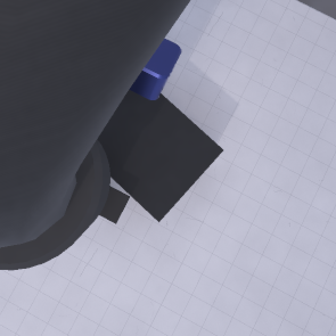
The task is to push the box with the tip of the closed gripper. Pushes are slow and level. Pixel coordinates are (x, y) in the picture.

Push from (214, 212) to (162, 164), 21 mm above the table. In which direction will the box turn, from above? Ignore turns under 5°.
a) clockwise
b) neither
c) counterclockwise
b
